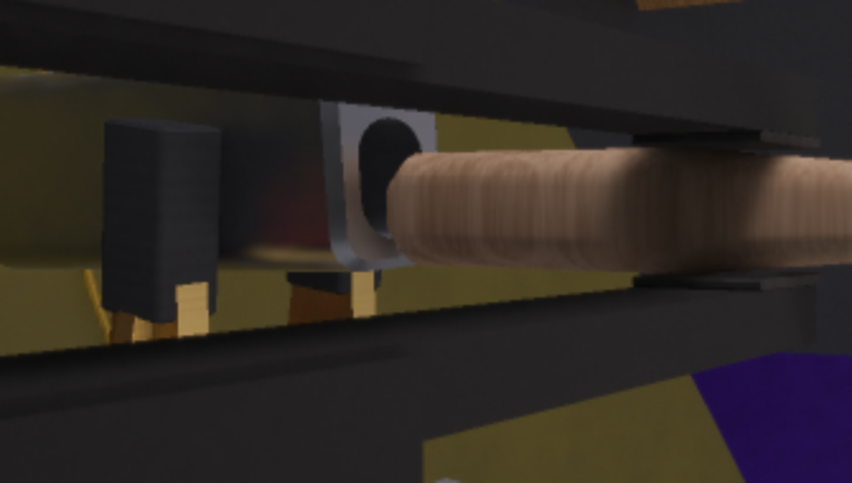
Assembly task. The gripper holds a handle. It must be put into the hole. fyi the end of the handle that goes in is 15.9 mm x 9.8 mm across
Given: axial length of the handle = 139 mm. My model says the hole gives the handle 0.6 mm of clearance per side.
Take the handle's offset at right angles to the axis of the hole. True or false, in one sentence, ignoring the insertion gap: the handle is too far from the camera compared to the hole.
True, it is too far from the camera.
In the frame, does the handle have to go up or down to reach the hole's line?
It has to go up in the frame.
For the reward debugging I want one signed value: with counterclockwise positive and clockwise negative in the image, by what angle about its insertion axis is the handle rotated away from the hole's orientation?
-2.9°
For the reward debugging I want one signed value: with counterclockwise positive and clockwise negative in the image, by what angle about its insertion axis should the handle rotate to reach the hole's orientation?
2.9°
